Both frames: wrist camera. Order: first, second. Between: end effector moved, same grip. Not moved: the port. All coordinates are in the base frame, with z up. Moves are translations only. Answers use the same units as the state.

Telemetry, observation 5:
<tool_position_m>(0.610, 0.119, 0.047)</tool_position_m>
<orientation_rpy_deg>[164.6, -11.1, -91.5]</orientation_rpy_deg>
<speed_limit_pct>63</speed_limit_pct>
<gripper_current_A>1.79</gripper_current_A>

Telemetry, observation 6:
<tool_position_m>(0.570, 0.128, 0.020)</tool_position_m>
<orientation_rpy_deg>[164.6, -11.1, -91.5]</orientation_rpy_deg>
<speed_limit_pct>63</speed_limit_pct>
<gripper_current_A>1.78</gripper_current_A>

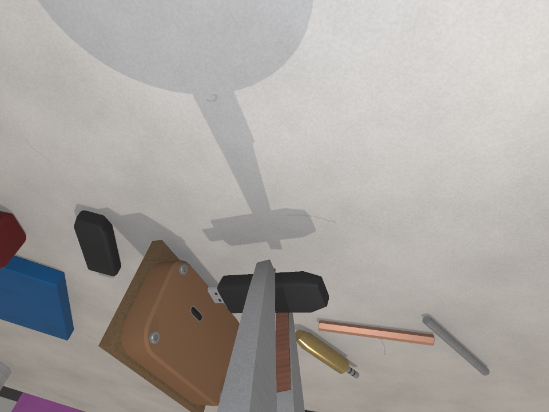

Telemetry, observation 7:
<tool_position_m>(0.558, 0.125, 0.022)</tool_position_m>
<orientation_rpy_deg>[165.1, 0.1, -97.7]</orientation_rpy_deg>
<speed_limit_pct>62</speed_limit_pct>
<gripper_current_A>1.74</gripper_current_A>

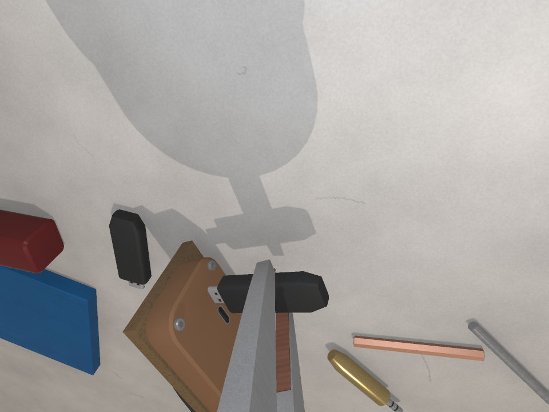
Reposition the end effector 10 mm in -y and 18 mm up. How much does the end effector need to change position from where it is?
(0.000, -0.010, 0.018)

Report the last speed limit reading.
62%
